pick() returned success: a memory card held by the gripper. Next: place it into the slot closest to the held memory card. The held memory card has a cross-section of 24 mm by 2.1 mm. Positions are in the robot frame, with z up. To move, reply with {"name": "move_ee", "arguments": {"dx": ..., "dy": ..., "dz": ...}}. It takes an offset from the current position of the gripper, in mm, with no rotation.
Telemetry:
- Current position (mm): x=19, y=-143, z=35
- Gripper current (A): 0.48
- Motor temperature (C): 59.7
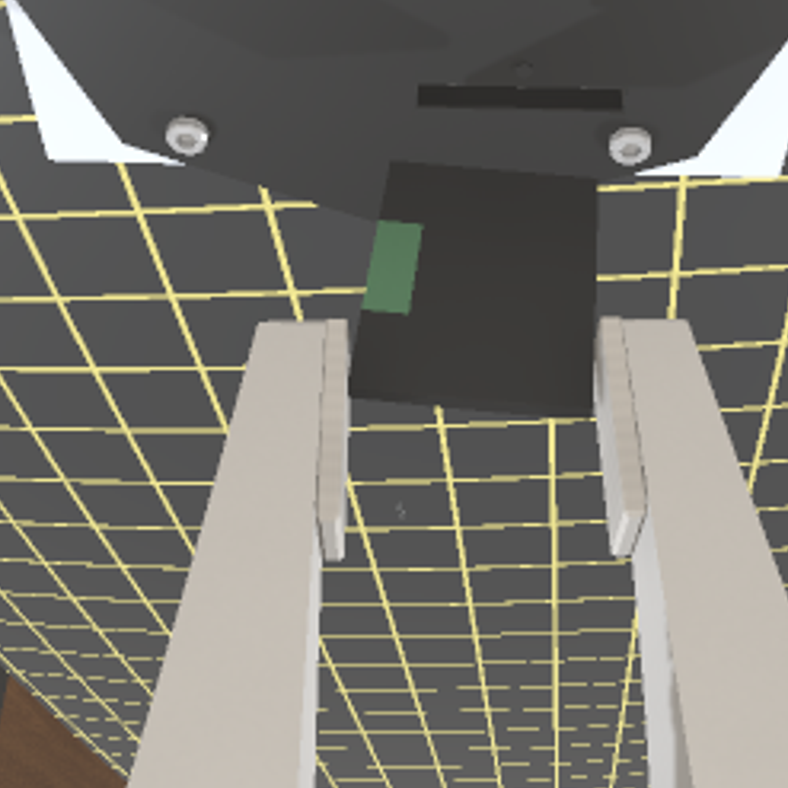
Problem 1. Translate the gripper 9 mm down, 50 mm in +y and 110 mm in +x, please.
{"name": "move_ee", "arguments": {"dx": 110, "dy": 50, "dz": -9}}
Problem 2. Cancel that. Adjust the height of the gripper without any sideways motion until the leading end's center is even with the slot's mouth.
{"name": "move_ee", "arguments": {"dx": 0, "dy": 0, "dz": -10}}
